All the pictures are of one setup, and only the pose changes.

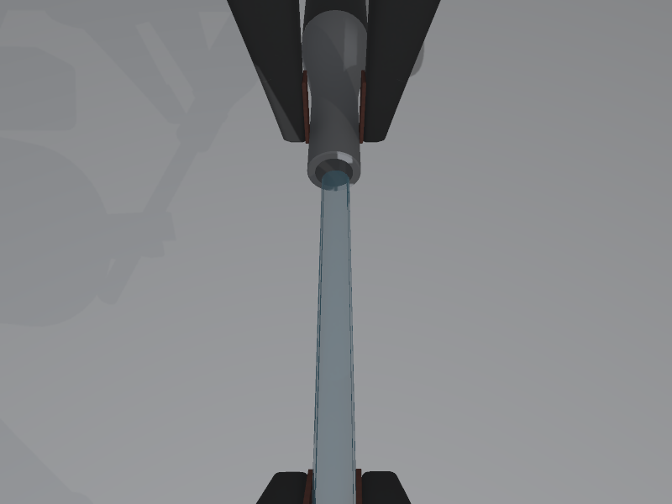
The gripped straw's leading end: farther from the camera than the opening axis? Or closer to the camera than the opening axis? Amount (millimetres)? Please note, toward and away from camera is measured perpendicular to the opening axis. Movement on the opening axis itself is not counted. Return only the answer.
0.0 mm
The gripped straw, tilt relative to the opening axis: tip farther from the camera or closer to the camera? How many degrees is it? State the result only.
0 degrees
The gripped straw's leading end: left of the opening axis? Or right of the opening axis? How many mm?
Right, 0.4 mm
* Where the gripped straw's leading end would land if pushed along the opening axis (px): (335, 172)
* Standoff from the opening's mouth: 3.0 mm

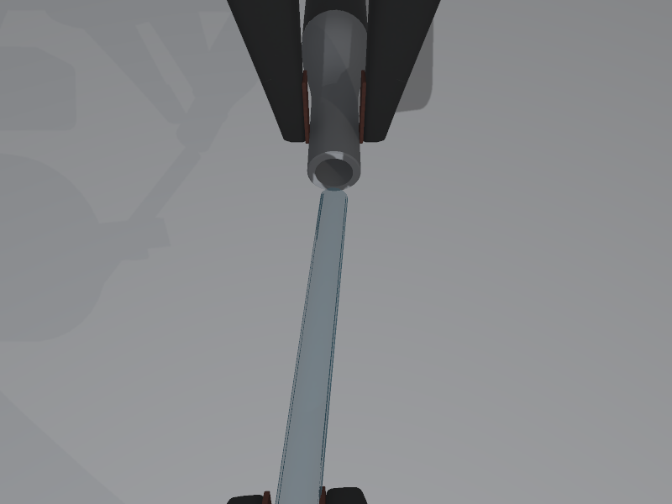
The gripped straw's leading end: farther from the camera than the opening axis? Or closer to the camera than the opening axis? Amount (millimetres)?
Farther, 3.4 mm
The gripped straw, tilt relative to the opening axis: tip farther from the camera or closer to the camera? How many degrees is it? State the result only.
Farther, 3 degrees
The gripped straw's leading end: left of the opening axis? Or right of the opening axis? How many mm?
Right, 0.1 mm
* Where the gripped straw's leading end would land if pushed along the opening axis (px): (334, 182)
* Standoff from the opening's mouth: 6.1 mm
